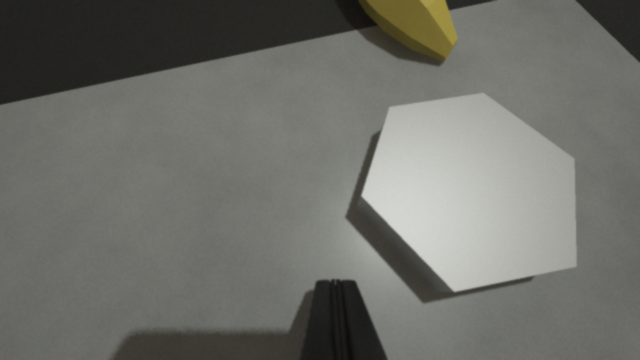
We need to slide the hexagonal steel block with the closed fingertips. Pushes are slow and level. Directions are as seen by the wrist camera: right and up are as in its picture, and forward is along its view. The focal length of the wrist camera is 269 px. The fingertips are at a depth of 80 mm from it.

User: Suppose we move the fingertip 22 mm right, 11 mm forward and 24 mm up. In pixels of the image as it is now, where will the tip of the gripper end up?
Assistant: [398, 200]

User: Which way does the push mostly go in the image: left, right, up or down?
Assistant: up

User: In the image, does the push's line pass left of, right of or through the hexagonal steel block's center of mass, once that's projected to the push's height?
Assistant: Left of it

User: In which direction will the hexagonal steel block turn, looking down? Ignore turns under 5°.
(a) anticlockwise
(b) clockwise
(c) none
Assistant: b

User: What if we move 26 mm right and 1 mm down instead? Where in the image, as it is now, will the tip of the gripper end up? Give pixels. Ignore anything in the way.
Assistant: [421, 287]

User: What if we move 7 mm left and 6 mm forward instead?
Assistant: [313, 276]
